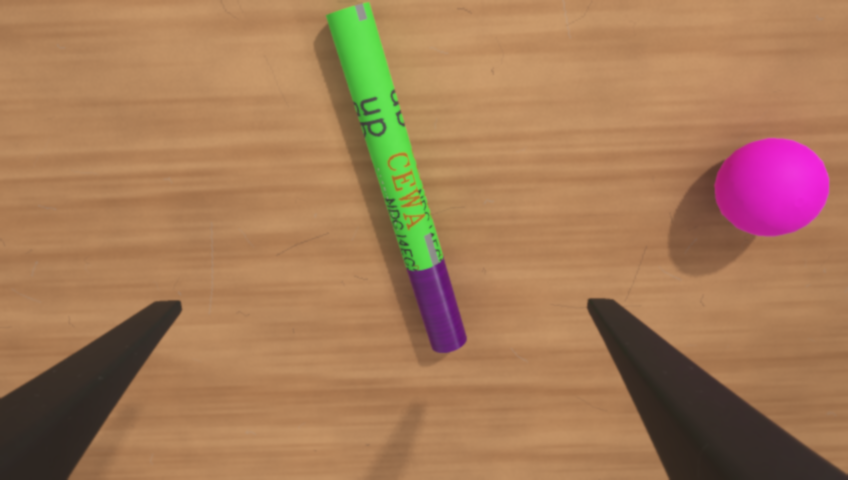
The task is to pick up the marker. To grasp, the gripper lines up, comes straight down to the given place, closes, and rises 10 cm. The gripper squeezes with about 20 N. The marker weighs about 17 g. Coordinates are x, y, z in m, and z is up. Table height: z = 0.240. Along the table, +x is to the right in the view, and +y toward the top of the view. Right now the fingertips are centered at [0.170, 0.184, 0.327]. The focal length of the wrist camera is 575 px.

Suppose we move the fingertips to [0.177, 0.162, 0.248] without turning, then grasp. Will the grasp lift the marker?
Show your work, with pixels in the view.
Open fingertips: [281, 262] and [546, 261]
Their height above the table: 0.008 m
Way in: clear.
The fingers overlap it by 0.008 m from their tips.
Width at the pads: 0.016 m
Once gripped, the pads press on it about 15° from head-on.
Weight: about 17 g
Center of mass: [404, 194], 0.030 m horizontally from the middle of where it's gripped
The pads can hold that.
Answer: Yes
